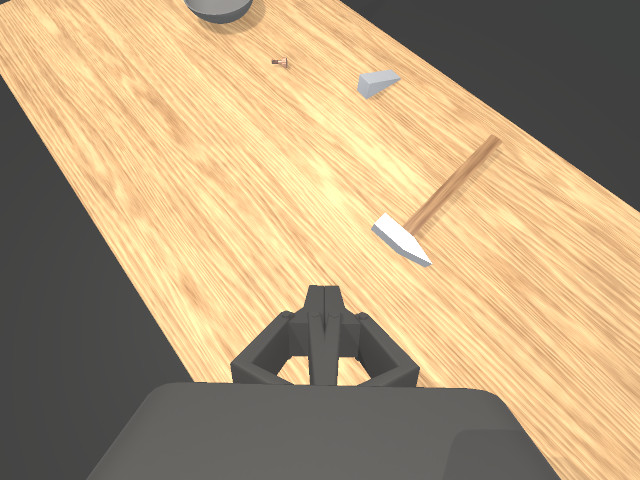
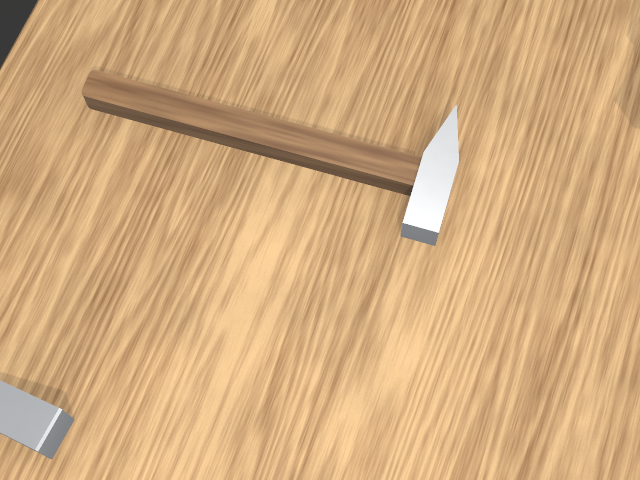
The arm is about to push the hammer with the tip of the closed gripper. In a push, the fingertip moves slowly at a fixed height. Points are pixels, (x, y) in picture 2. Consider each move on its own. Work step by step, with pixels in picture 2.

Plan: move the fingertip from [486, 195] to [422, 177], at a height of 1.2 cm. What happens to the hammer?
Center of mass: [406, 176]
Looking along the push, its line passes 0.1 cm right of the center of mass.
That leaves almost no lever to turn it.
Answer: It slides along with almost no turn.

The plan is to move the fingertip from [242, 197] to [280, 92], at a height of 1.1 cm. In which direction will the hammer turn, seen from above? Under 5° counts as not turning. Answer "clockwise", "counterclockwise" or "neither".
Center of mass: [406, 176]
Looking along the push, its line passes 9.0 cm left of the center of mass.
Pushing on the left turns it clockwise.
Answer: clockwise

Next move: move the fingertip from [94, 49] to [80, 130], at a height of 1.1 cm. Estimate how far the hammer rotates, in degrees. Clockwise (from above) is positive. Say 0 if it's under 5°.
Center of mass: [406, 176]
Looking along the push, its line passes 20.0 cm right of the center of mass.
Pushing on the right turns it counterclockwise.
Answer: -14
